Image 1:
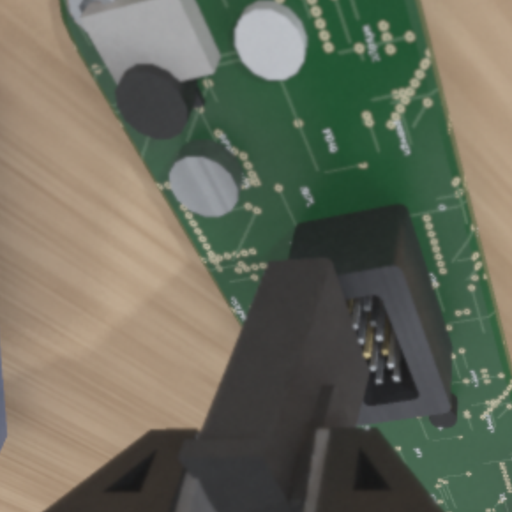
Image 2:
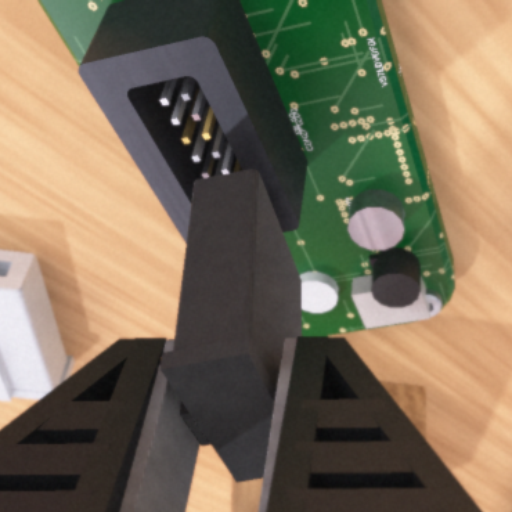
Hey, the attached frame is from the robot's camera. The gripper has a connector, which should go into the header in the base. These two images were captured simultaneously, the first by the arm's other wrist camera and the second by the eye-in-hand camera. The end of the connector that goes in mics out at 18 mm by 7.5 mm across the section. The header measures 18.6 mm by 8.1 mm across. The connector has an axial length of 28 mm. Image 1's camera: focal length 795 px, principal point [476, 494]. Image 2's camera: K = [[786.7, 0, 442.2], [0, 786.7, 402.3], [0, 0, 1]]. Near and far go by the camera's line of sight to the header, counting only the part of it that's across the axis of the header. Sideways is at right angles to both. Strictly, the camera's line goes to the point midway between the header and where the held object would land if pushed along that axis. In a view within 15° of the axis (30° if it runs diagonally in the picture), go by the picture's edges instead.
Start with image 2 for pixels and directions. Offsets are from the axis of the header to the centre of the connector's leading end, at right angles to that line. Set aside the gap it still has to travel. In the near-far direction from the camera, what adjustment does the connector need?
Move it nearer the camera.
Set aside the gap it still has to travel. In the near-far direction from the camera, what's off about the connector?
It's too far from the camera.
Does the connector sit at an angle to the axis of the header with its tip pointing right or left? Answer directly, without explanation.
left
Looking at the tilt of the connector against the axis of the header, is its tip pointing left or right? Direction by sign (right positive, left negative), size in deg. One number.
-5
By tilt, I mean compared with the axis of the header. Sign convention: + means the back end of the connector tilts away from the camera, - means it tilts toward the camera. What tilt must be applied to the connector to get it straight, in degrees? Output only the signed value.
+3
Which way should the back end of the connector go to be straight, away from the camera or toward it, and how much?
Away from the camera, 3 degrees.
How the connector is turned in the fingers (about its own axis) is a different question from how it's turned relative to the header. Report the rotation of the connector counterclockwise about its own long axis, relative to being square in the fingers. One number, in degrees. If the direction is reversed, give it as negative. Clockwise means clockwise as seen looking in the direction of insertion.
8
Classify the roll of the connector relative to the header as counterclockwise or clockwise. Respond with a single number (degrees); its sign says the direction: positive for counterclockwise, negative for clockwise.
-4
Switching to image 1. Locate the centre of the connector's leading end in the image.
[322, 320]
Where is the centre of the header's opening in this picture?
[372, 354]
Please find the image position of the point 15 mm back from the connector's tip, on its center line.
[292, 415]
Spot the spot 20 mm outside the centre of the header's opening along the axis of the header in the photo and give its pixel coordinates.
[357, 476]
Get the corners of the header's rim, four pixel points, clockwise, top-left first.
[316, 304], [379, 293], [421, 398], [365, 407]
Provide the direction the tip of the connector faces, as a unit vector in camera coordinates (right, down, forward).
[0.10, -0.81, 0.58]
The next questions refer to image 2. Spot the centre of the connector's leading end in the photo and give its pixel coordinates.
[251, 234]
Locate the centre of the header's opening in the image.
[198, 155]
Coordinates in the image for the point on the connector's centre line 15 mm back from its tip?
[246, 325]
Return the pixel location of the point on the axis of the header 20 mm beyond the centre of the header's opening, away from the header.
[164, 280]
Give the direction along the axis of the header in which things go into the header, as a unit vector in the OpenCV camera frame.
[-0.01, -0.80, 0.60]
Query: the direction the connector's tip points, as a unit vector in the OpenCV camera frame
[-0.11, -0.79, 0.61]
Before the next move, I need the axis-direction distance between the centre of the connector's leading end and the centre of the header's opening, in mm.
3.4 mm
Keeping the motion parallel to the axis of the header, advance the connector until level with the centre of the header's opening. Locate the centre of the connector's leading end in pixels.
[255, 215]
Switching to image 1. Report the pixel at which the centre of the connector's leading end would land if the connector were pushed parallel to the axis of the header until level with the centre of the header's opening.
[325, 301]
